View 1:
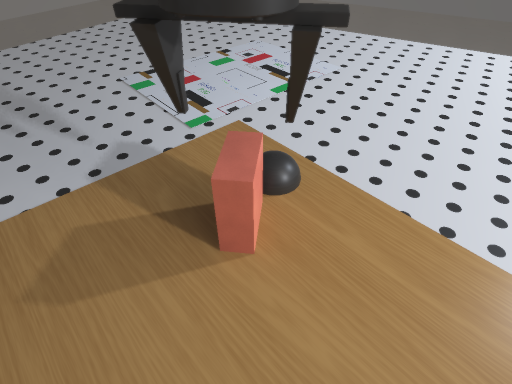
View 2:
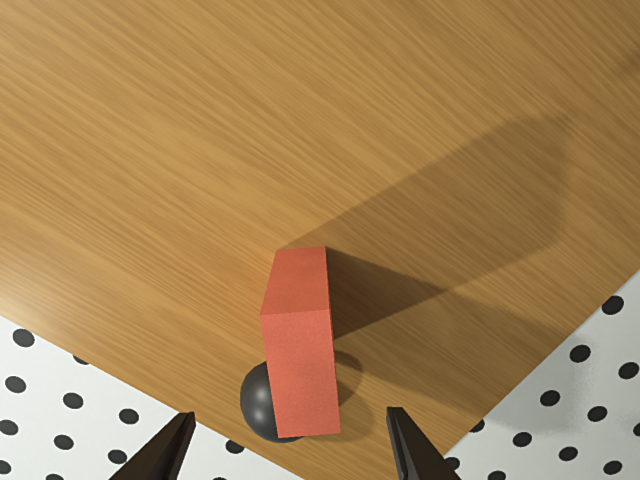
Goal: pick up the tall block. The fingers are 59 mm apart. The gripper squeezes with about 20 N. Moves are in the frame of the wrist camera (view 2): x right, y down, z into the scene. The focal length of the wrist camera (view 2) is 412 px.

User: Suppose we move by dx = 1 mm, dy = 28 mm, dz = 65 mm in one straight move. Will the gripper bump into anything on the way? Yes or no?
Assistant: No

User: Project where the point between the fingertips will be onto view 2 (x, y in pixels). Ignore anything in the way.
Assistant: [303, 415]

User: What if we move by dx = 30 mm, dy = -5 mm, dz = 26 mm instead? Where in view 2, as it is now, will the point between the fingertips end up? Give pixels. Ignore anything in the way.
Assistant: [375, 373]
